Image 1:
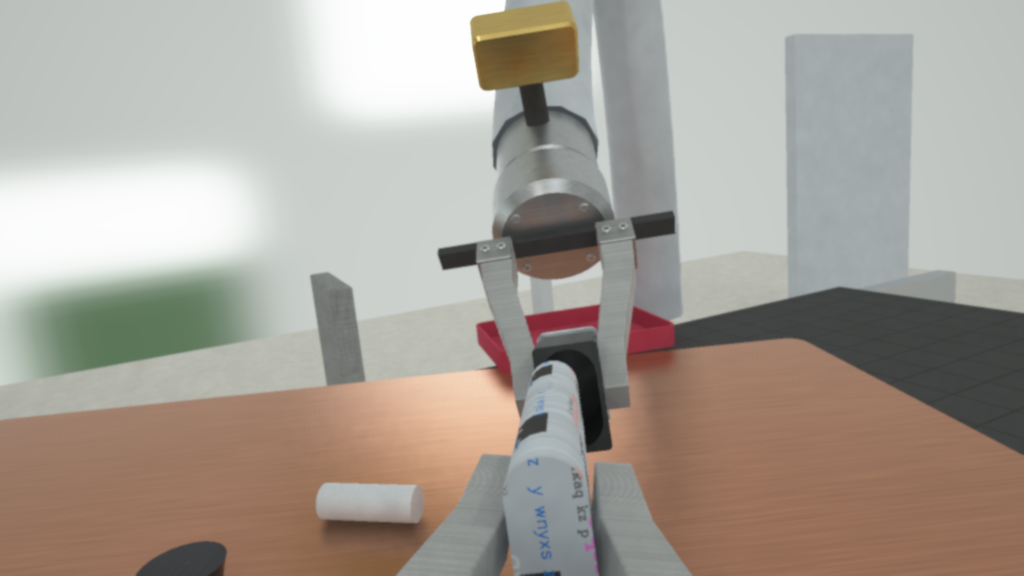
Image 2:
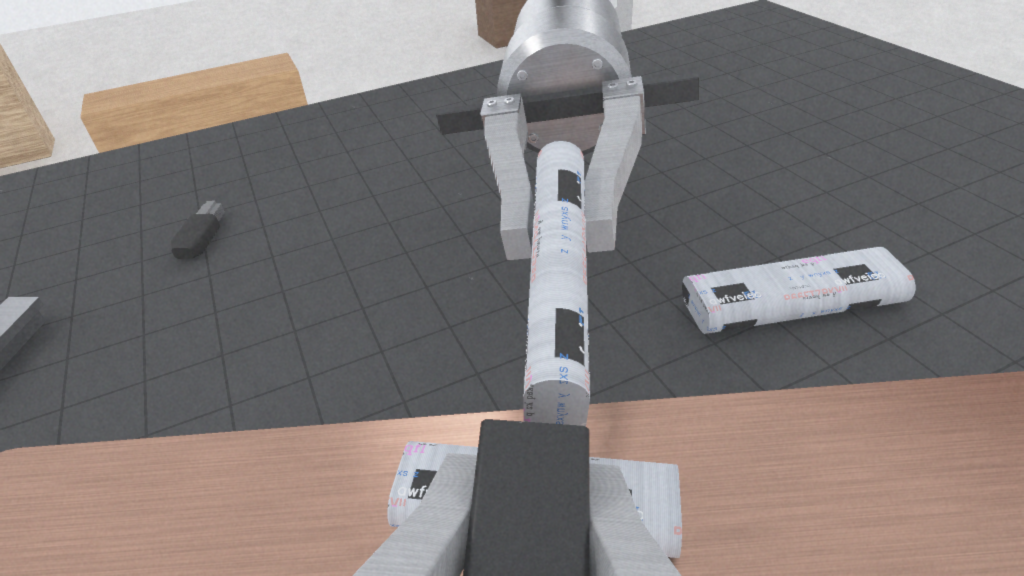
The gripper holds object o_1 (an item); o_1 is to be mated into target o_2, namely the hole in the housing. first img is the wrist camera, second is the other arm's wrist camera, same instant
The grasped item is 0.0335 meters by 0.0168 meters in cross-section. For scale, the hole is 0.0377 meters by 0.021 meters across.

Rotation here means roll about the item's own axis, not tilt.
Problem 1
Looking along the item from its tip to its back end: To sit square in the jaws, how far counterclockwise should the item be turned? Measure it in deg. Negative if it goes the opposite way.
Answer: 11
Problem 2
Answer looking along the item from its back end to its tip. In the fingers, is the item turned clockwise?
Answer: No
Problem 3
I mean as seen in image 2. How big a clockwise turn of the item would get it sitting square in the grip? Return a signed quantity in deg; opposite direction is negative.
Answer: -11
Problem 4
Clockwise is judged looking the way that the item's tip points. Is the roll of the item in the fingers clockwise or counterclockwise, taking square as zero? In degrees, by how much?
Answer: 11 degrees counterclockwise
